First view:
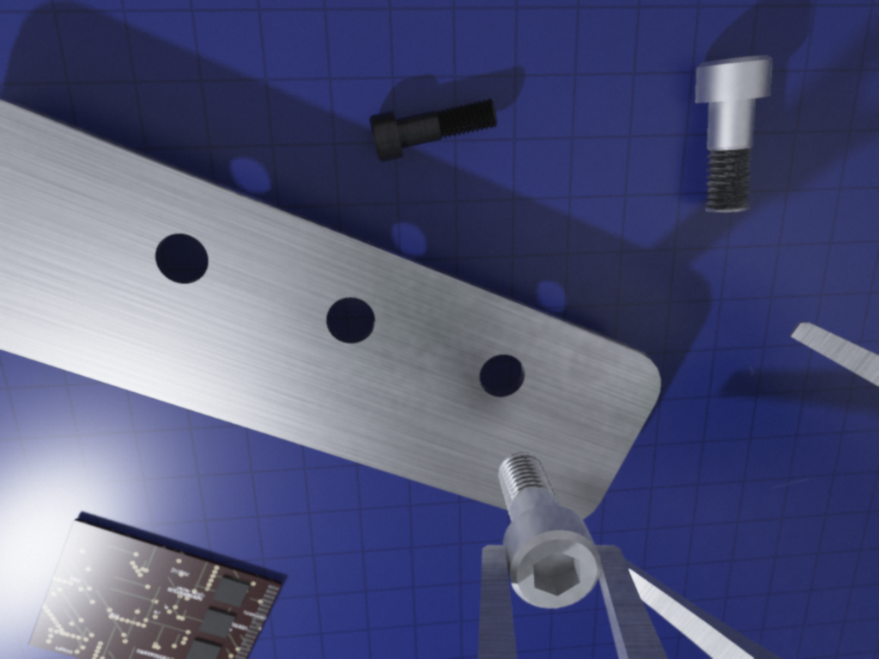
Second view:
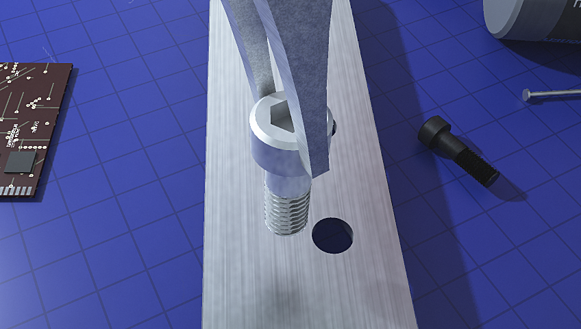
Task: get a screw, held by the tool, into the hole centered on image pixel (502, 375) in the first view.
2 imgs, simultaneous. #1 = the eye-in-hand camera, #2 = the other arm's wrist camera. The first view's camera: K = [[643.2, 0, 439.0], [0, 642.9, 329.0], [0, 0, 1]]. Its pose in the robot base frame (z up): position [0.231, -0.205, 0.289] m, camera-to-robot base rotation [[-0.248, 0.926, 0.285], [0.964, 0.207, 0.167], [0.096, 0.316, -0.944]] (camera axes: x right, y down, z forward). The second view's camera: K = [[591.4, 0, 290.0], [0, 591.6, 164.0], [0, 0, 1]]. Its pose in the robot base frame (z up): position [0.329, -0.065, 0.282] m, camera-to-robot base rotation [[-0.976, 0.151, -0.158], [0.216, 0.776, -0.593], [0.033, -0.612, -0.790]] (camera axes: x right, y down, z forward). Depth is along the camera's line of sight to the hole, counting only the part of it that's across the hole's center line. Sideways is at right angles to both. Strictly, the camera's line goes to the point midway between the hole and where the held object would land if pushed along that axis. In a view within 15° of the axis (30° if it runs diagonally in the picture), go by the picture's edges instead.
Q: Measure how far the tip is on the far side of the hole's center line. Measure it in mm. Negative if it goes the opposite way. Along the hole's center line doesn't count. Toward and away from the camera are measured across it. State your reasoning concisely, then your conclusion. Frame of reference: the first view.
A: The first view: tip at (520, 471), hole at (502, 375)
The second view: tip at (286, 219), hole at (332, 235)
Let g be the gap along the axis, d the offset away from the first view's camera, and s the offset to the right in the first view
s ≈ -6.0 mm
In the first view it looks 24.3 mm out along the axis: 0.43 g + 0.9 d + 0.03 s = 24.3
In the second view it looks 1.8 mm out along the axis: 0.52 g - 0.75 d - 0.41 s = 1.8
Solving: g = 22.5 mm, d = 16.5 mm
Answer: 16.5
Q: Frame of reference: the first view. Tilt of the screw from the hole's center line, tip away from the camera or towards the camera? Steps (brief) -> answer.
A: Tip at (520, 471)
30 mm back along its center line: (545, 542)
If it were straight, that would be at (550, 544)
The difference has a component of 3.9 px towards the camera
At about 3.83 px/mm, that's 3.9 / 3.83 = 1.0 mm
Its rear end leans asin(1.0 / 30) = 2° that way, so its tip points away from the camera
Answer: away
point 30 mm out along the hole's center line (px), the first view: (525, 424)
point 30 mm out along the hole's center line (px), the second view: (342, 178)
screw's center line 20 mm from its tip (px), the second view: (288, 173)
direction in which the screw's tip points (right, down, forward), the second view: [-0.04, 0.64, 0.76]
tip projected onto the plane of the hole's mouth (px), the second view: (284, 259)
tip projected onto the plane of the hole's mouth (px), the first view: (504, 431)
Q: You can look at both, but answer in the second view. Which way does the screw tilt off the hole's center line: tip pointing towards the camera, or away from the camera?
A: towards
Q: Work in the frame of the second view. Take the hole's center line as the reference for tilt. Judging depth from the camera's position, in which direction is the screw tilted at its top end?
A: Away from the camera's position
